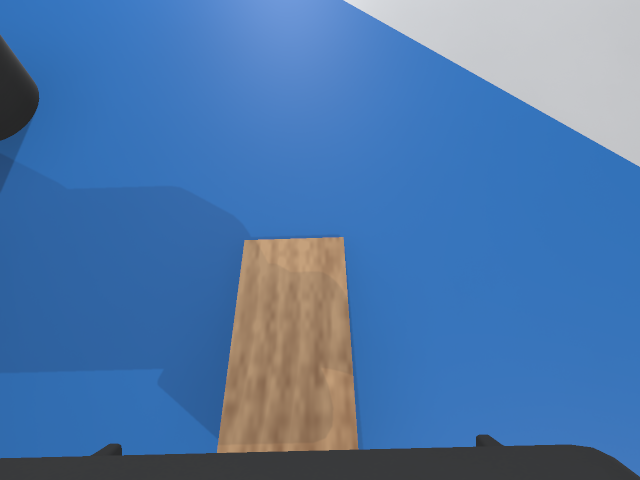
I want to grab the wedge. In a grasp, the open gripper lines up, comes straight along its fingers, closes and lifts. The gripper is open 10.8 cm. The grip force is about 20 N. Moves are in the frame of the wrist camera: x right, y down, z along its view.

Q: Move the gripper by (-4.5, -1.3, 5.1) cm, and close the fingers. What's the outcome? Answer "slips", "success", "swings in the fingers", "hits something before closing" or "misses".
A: hits something before closing

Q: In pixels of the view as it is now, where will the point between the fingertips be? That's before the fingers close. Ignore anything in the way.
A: (195, 359)

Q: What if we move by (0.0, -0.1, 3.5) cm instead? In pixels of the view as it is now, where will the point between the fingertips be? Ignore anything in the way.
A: (302, 401)

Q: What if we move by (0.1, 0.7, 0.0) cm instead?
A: (300, 470)

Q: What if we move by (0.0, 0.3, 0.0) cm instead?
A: (298, 456)

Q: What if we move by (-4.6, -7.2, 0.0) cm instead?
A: (145, 210)

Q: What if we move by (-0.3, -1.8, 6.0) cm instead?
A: (297, 342)

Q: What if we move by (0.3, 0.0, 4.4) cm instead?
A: (309, 396)

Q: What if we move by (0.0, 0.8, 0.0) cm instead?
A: (298, 472)
